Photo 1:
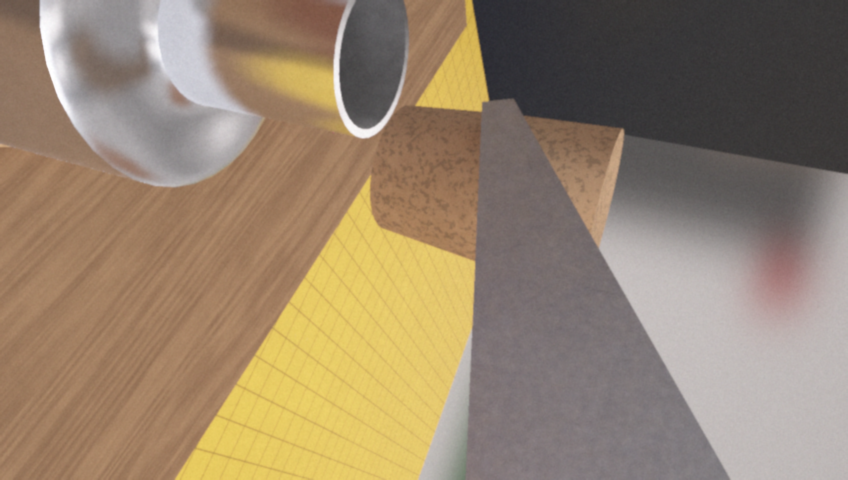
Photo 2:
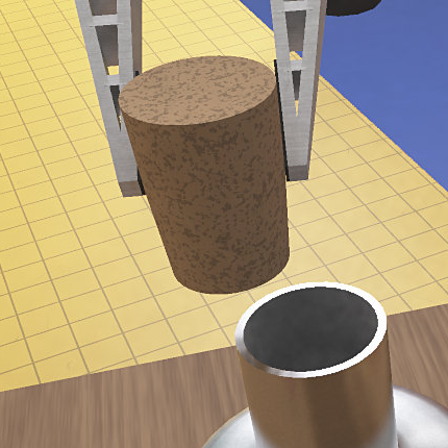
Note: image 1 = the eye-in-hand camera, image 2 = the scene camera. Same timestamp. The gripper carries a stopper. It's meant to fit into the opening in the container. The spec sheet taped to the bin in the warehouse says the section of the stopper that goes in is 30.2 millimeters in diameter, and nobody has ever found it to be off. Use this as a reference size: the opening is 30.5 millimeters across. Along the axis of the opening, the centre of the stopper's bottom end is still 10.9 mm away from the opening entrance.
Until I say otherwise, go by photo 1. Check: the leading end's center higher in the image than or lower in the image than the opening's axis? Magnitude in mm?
lower, 22 mm
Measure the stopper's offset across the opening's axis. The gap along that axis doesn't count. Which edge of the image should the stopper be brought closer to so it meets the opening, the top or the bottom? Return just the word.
top
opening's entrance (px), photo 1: (375, 58)
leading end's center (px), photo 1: (399, 168)
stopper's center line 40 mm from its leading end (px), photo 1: (587, 209)
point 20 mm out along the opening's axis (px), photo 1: (462, 72)
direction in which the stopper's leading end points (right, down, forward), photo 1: [-0.91, -0.24, 0.33]
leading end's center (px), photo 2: (231, 259)
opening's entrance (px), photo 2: (310, 327)
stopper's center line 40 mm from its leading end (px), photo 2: (200, 100)
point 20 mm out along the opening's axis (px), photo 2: (300, 254)
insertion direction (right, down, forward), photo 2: [0.05, 0.81, 0.59]
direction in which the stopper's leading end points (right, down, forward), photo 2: [0.05, 0.81, 0.59]
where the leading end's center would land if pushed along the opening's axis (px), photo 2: (239, 297)
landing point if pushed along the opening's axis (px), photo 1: (354, 158)
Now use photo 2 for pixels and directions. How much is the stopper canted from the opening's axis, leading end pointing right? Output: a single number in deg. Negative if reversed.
0
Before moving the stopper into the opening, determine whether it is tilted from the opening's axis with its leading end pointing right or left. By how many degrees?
0°
